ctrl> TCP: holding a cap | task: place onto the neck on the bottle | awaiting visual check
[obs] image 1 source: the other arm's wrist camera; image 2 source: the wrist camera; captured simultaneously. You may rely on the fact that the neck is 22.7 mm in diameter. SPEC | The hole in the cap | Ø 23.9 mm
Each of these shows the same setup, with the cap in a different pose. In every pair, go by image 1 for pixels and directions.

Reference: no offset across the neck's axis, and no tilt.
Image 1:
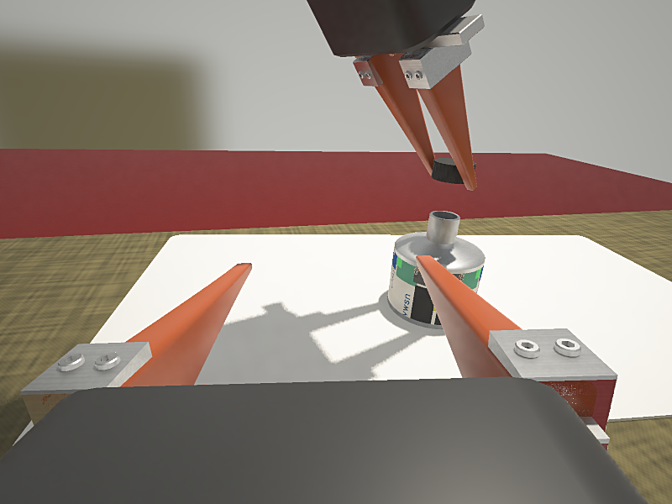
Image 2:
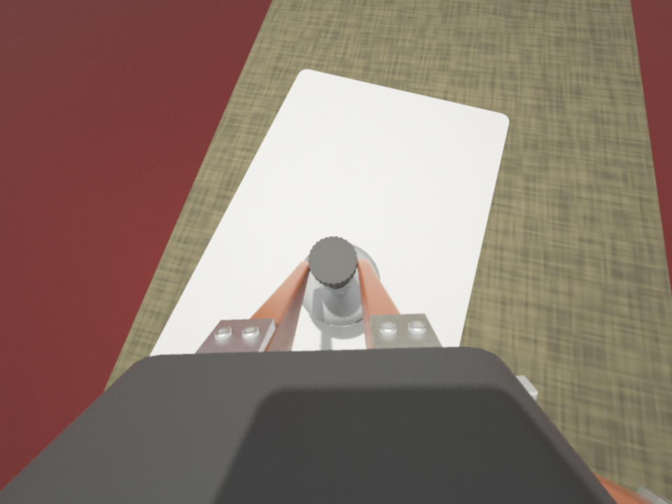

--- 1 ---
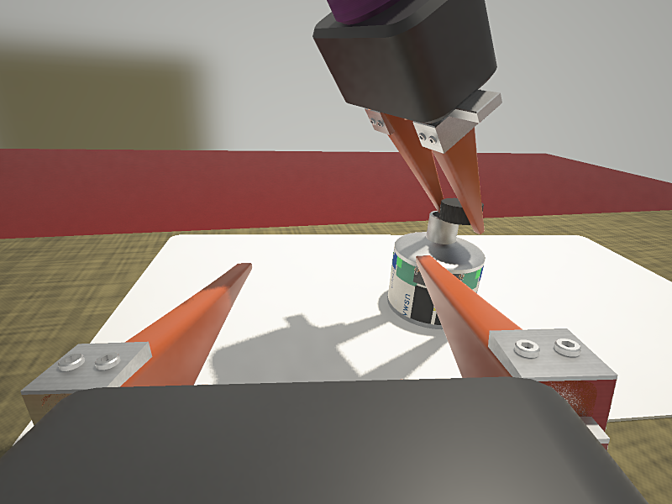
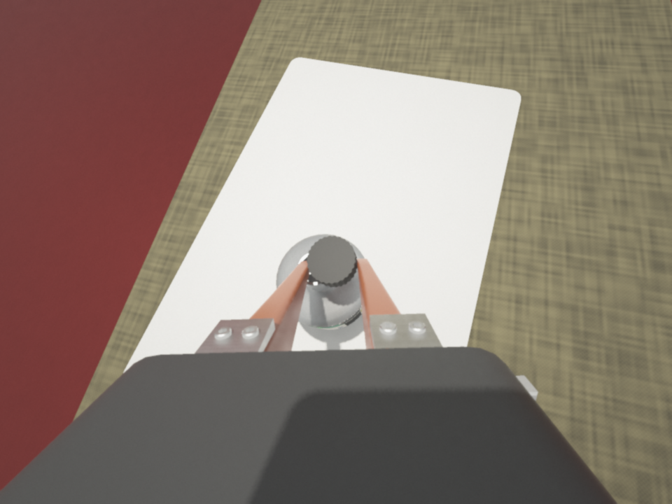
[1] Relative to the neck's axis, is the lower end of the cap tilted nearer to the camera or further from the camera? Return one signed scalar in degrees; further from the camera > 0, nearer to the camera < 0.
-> -2
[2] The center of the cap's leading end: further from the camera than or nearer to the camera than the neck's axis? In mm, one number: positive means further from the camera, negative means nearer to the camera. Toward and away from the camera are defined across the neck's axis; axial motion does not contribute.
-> -8
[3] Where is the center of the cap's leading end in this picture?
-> (459, 219)
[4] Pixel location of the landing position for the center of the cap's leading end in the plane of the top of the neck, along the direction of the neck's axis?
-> (459, 220)
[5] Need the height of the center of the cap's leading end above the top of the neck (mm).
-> 1

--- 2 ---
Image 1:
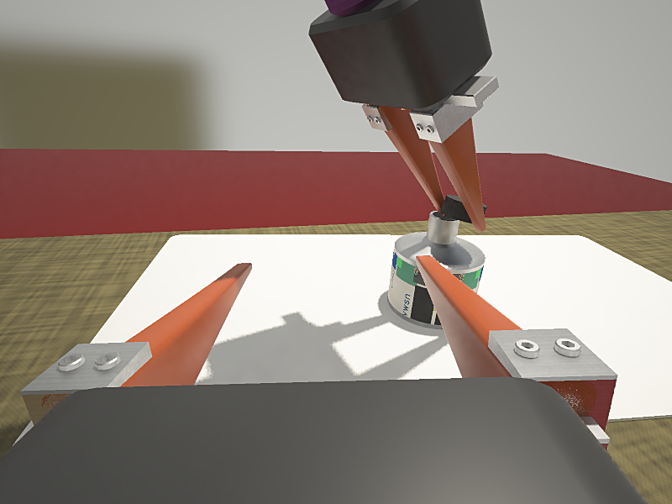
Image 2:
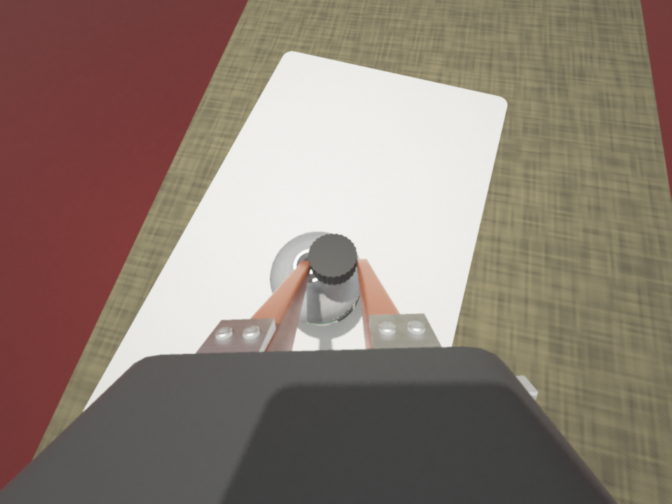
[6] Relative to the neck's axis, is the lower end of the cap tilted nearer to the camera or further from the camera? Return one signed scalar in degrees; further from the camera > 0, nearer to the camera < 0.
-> -8
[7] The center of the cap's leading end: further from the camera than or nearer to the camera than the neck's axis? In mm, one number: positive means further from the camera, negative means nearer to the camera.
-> -10
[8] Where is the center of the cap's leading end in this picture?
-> (460, 217)
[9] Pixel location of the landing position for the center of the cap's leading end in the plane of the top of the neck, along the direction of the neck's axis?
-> (459, 221)
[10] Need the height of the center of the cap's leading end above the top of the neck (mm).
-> 3

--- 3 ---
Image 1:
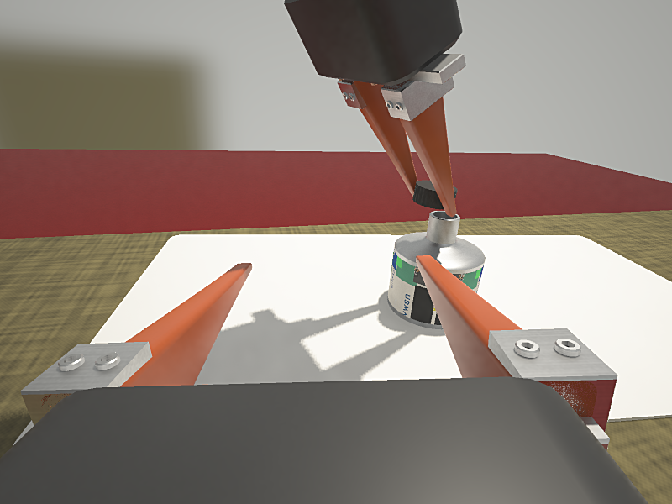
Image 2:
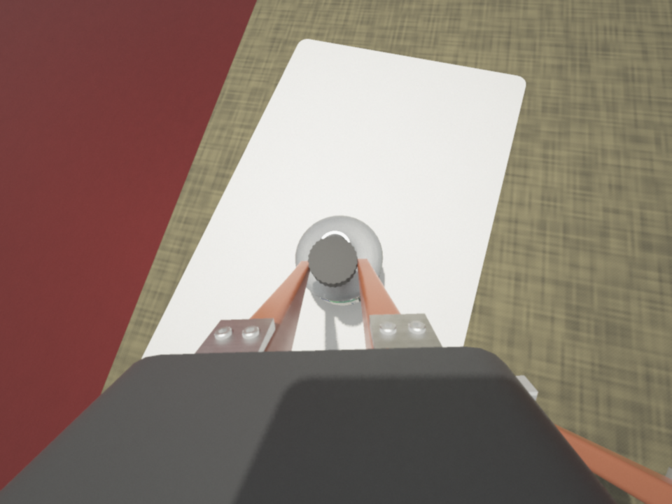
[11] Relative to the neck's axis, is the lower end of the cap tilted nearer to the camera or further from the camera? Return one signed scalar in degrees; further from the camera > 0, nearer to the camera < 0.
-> 0
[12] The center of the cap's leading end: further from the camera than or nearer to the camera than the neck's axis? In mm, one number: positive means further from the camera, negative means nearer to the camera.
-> -12
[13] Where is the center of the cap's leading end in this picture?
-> (432, 202)
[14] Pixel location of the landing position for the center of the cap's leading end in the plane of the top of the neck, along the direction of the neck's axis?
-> (430, 217)
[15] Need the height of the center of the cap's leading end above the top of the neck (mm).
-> 12

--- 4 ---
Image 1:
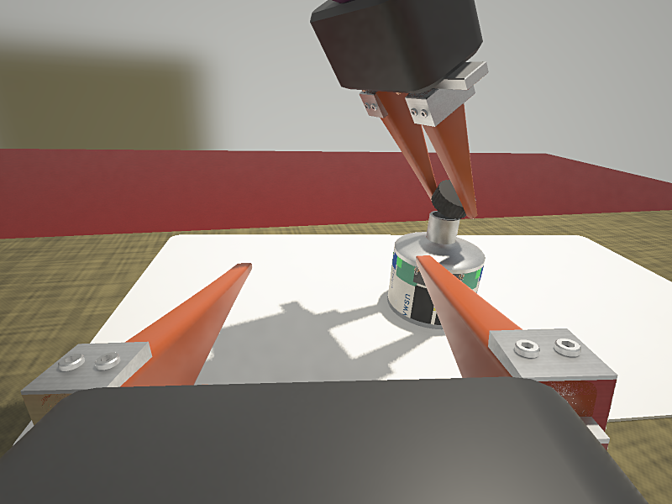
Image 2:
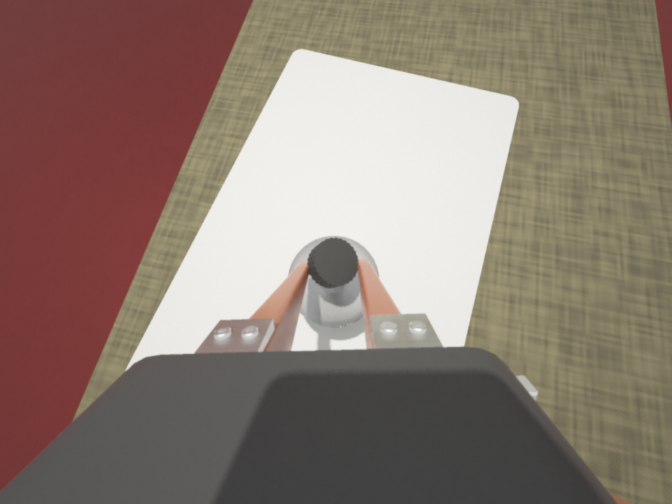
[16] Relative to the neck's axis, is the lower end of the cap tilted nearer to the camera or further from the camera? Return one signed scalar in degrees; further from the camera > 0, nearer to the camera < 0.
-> 21
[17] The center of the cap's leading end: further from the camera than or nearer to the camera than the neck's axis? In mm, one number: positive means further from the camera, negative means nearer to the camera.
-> 2
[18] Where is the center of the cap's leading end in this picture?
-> (449, 205)
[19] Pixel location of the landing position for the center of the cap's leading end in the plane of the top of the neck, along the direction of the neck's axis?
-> (447, 214)
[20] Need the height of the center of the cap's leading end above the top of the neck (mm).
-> 8
